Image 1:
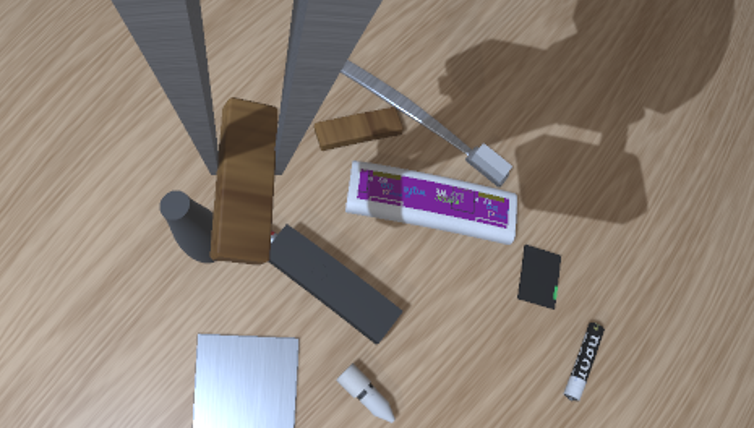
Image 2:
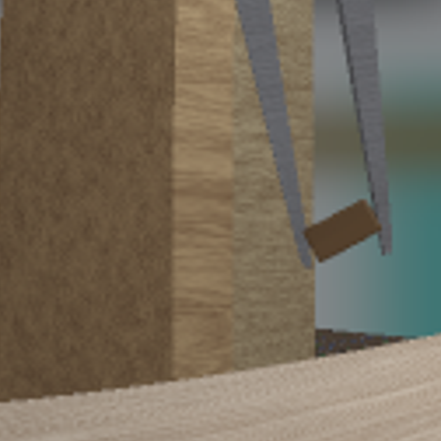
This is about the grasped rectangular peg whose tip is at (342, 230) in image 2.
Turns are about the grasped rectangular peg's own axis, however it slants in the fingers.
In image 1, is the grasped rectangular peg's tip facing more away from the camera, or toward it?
away
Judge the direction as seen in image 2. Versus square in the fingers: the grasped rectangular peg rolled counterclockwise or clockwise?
counterclockwise
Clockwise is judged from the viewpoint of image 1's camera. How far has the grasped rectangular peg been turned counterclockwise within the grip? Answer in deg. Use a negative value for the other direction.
-19
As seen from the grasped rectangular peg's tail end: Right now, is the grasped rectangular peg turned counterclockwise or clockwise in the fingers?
clockwise
